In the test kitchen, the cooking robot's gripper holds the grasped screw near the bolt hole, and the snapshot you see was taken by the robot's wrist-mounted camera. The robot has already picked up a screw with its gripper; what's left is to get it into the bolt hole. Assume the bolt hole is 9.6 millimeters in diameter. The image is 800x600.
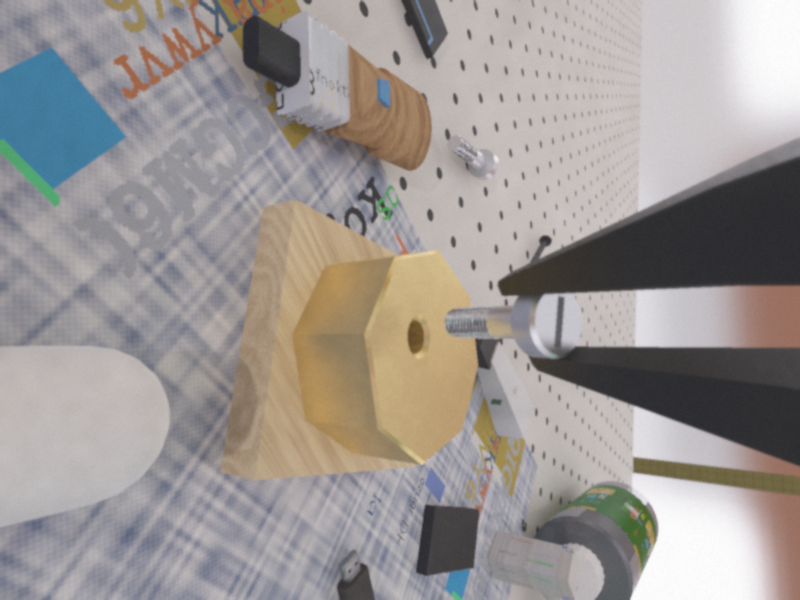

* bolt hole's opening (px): (419, 336)
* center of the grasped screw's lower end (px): (455, 322)
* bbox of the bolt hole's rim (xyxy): [409, 319, 427, 353]
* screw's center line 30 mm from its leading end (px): (538, 321)
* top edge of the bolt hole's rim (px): (418, 319)
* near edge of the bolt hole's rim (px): (409, 337)
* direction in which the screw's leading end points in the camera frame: [-0.50, 0.05, 0.87]
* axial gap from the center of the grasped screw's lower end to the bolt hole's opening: 12 mm
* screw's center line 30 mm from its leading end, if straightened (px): (570, 319)
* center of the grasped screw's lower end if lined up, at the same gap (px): (456, 336)
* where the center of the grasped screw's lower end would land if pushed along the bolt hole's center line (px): (418, 323)
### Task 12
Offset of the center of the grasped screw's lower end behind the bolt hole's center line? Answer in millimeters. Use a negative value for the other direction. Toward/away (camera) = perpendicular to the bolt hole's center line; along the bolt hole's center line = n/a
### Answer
0
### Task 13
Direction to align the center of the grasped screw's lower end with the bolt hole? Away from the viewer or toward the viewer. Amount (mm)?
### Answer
0 mm
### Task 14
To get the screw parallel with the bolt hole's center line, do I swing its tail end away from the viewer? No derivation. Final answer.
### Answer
yes
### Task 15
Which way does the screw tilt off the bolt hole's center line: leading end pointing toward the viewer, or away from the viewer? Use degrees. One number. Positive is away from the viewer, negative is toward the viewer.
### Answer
26
